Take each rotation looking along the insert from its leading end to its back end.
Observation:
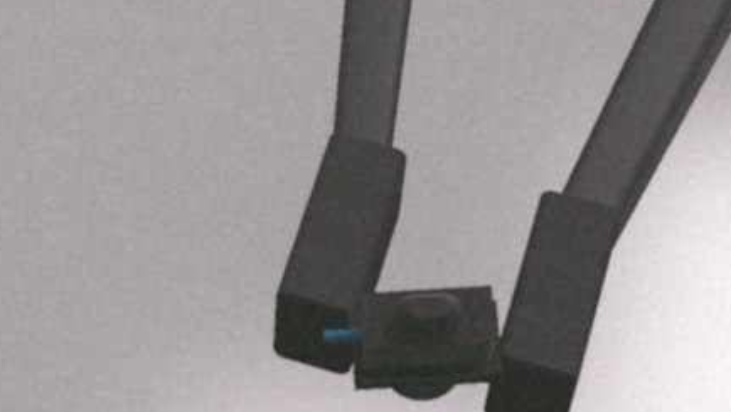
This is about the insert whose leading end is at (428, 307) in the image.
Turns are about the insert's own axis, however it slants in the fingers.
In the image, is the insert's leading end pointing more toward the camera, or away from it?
Toward

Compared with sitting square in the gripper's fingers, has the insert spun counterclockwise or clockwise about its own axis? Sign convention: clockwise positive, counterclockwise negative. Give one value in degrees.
-20
